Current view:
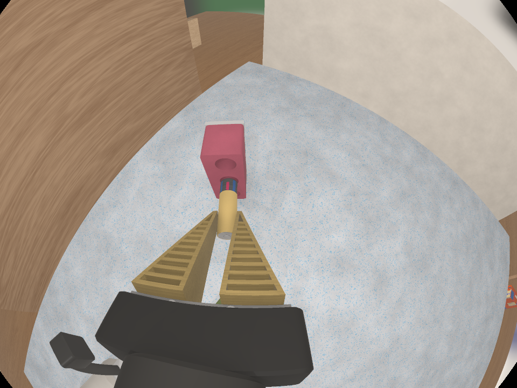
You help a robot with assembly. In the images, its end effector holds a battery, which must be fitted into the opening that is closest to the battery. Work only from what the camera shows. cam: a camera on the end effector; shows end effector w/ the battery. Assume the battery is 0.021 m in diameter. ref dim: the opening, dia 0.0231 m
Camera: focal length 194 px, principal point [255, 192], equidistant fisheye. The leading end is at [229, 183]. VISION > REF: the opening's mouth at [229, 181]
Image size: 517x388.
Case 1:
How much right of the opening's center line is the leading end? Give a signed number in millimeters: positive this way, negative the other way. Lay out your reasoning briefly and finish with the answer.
Leading end at [229, 183], opening at [229, 181]
Gap along the axis ≈ 2.0 mm
Pushed straight in, it lands at [229, 182]
Its miss has a component of 0.1 px left
Scale that way ≈ 0.81 px/mm
Offset = 0.1 / 0.81 = 0.1 mm
=> -0.1
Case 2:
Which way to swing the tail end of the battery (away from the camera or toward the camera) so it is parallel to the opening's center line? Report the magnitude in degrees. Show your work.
If it were straight, the battery would be seen about 62° from end-on
It's seen about 51° from end-on
Its tail end leans 62 - 51 = 11° toward the camera, so its leading end points away from the camera
=> 11 degrees away
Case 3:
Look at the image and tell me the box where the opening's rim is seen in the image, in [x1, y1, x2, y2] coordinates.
[219, 176, 238, 185]
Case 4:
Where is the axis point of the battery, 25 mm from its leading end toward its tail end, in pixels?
[228, 200]
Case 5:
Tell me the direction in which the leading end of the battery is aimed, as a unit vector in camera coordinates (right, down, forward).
[-0.04, -0.80, 0.60]
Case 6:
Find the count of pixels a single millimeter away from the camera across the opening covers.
0.4
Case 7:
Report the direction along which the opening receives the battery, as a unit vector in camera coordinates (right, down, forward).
[-0.01, -0.90, 0.43]
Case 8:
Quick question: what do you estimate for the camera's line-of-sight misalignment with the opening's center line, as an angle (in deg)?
61
